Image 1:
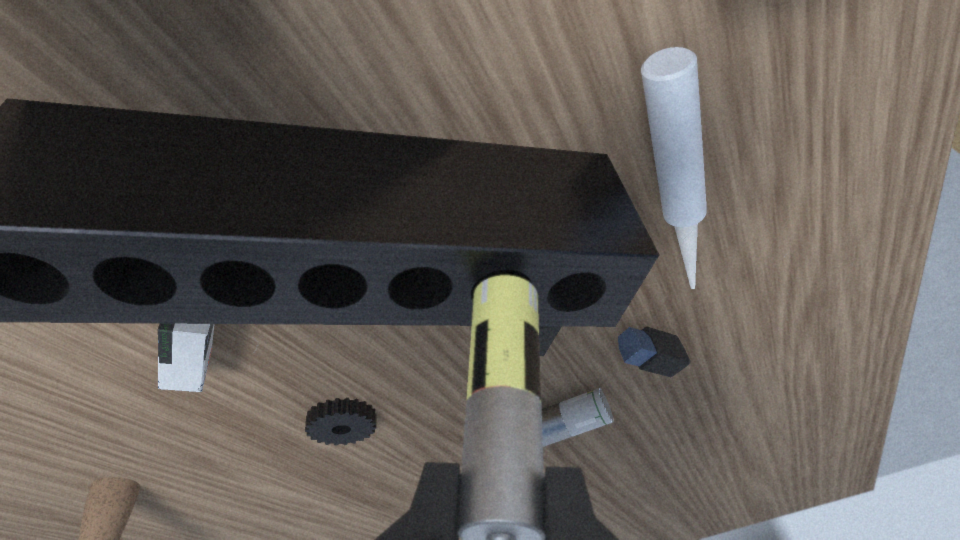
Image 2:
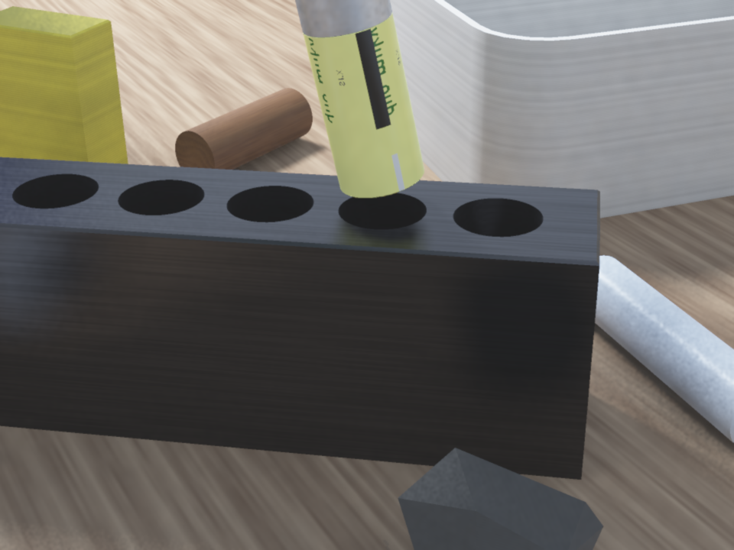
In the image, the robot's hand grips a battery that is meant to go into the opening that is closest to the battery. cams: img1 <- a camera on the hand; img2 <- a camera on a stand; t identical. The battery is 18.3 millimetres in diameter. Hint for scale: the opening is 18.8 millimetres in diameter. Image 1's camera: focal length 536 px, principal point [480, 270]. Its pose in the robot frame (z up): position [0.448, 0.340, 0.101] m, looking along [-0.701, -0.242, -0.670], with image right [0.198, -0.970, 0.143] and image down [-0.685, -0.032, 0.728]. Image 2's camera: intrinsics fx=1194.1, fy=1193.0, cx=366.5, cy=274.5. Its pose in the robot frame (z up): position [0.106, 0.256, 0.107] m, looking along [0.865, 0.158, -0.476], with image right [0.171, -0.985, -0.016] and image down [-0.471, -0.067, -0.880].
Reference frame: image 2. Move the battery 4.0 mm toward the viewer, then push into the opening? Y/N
No. Swing the battery's tail end 11 degrees to the right, pivoting on its tip. Then make that move, and push it straight in.
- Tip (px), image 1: [505, 295]
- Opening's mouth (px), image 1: [501, 291]
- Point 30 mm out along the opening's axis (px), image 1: [520, 377]
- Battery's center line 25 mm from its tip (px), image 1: [504, 370]
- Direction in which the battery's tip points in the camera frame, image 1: [0.05, -0.73, 0.68]
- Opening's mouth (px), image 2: [382, 210]
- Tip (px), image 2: [382, 179]
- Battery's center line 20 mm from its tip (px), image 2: [362, 91]
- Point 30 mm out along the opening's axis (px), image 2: [380, 74]
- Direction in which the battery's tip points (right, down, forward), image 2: [0.21, 0.86, 0.46]
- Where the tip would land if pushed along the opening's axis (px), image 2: [382, 202]
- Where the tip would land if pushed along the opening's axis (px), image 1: [502, 282]
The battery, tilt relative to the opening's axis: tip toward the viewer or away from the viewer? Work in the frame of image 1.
Away
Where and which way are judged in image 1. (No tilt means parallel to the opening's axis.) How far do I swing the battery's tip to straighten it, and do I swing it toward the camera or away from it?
2°, toward the camera
